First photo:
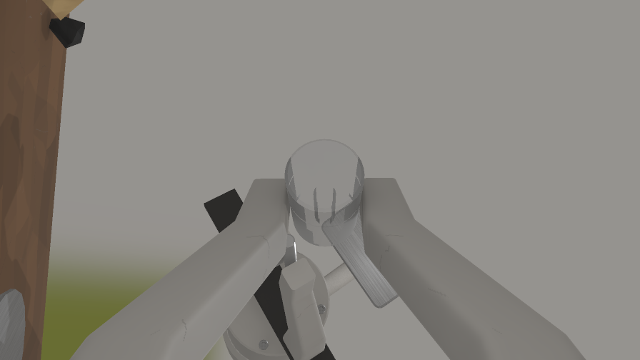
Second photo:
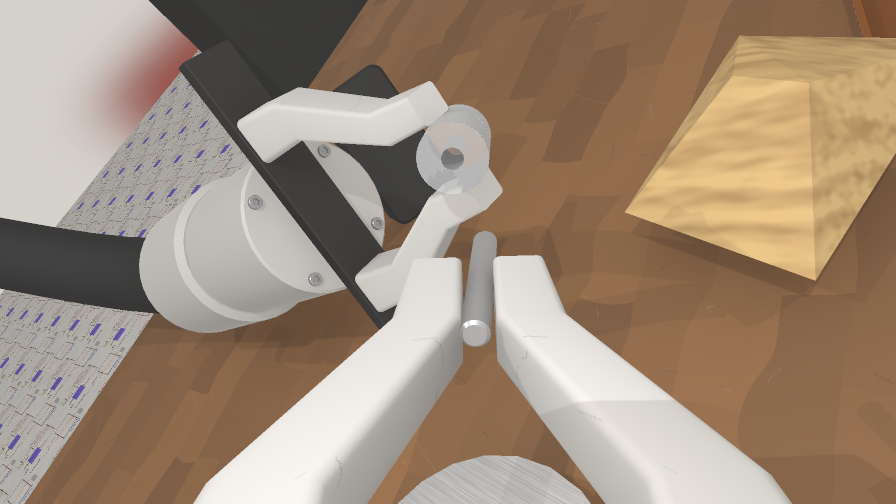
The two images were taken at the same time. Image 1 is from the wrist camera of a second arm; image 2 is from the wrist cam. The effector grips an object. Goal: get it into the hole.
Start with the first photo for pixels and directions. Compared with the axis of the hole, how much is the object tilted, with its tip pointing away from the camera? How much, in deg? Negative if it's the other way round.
+2
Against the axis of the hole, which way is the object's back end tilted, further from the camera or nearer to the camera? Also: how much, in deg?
Nearer, 2°
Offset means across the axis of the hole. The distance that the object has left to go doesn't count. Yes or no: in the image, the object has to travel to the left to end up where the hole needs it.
No
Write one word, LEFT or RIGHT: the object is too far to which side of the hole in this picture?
LEFT
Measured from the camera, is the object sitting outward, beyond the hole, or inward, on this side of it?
Outward
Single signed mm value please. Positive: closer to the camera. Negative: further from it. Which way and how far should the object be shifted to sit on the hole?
4.1
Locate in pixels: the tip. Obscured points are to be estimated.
(287, 240)
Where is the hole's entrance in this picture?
(324, 215)
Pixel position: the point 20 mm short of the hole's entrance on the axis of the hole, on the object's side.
(324, 234)
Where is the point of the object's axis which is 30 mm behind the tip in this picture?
(290, 263)
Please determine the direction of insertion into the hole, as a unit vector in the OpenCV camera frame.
[-0.01, -0.39, -0.92]
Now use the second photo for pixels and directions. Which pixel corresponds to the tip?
(485, 241)
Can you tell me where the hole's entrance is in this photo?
(452, 158)
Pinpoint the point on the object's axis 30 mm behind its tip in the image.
(477, 309)
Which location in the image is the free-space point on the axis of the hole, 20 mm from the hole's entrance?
(446, 178)
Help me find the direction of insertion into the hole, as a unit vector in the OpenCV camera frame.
[0.07, -0.36, 0.93]
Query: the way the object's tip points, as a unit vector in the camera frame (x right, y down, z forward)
[0.09, -0.40, 0.91]
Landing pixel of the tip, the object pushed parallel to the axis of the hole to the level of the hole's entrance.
(488, 196)
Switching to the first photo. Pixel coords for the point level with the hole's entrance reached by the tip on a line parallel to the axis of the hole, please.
(279, 208)
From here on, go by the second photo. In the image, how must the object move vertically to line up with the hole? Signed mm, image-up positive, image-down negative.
+9.7 mm
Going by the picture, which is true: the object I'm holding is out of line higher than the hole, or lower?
lower
